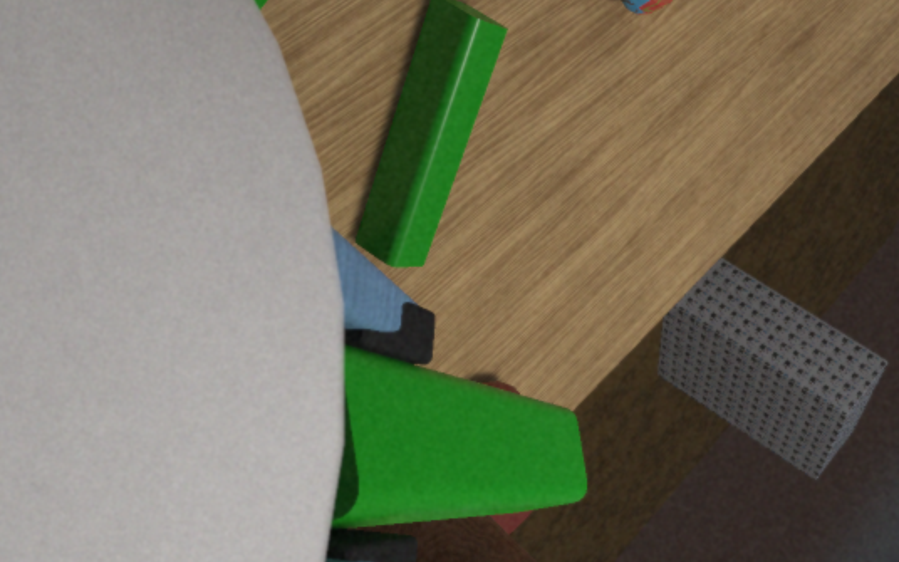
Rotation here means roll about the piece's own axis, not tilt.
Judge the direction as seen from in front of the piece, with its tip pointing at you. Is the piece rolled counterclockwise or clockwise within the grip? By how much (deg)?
14 degrees clockwise
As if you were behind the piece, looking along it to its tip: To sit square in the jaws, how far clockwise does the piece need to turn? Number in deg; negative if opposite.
14
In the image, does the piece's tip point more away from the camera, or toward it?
Away
